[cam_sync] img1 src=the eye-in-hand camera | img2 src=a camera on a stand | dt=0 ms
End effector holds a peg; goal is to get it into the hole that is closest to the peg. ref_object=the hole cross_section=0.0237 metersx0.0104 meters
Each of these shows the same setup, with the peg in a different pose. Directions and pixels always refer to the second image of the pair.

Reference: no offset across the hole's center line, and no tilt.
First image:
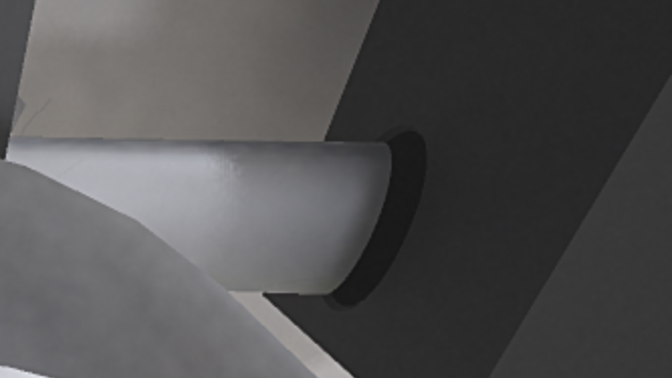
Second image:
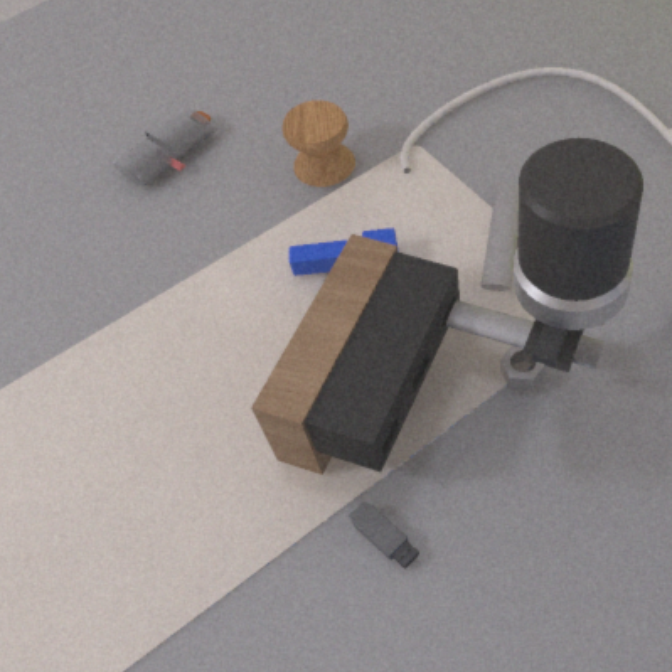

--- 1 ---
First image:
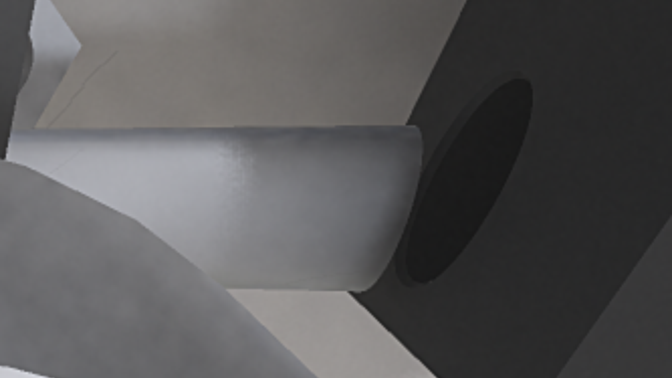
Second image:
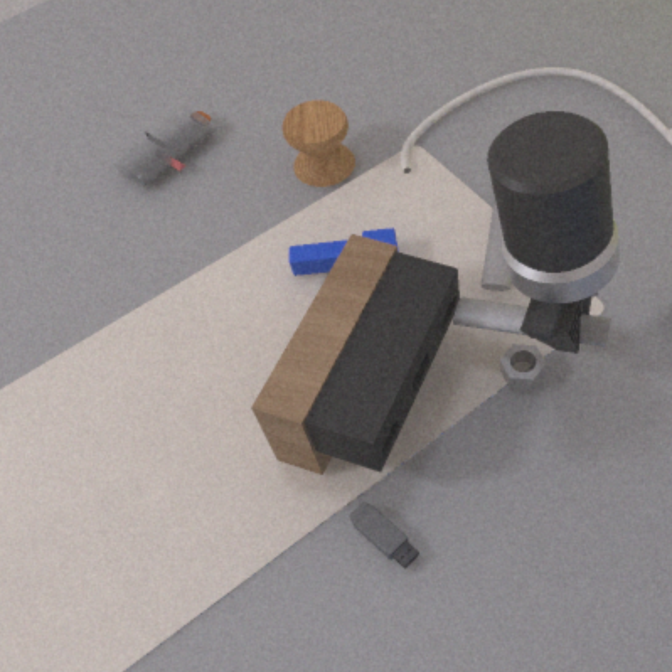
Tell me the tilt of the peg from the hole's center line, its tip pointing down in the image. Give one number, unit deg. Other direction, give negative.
7
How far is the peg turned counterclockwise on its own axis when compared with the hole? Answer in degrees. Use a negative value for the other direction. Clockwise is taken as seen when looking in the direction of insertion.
3
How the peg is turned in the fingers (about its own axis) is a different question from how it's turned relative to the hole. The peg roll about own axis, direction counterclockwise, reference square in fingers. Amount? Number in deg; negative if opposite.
3
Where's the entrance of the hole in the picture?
(449, 312)
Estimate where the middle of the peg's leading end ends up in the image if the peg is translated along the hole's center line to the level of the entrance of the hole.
(452, 309)

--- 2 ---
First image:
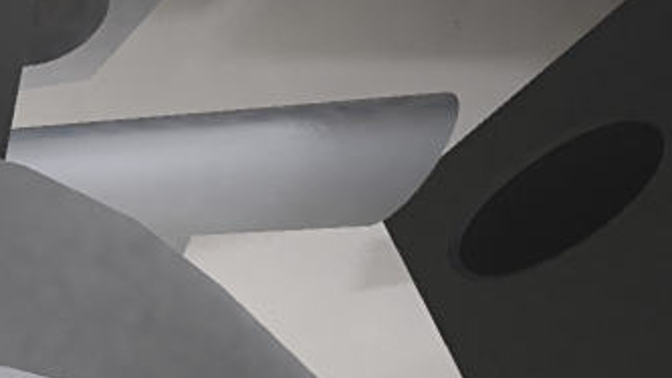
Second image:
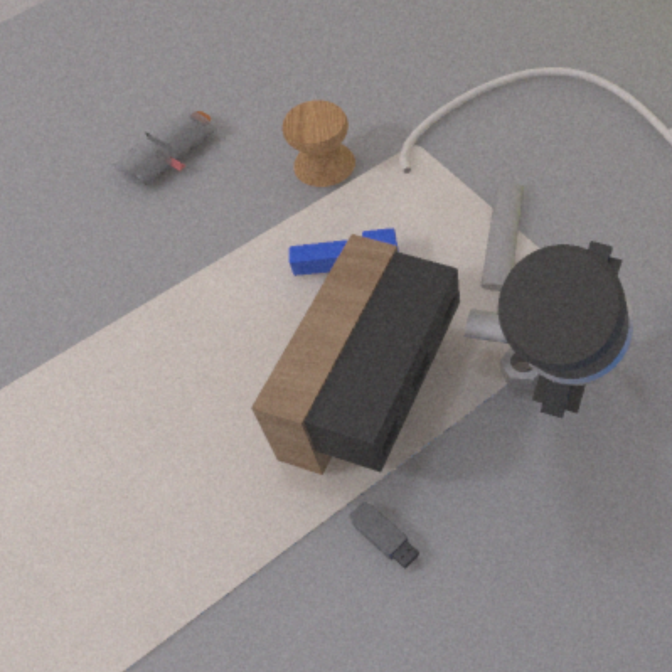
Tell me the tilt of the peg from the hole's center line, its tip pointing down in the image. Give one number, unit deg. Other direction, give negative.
7
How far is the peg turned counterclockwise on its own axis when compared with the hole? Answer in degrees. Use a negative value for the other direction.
3
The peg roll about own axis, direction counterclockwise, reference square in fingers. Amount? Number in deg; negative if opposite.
-26
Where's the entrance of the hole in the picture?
(449, 312)
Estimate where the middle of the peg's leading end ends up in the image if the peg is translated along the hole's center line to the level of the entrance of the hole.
(449, 317)
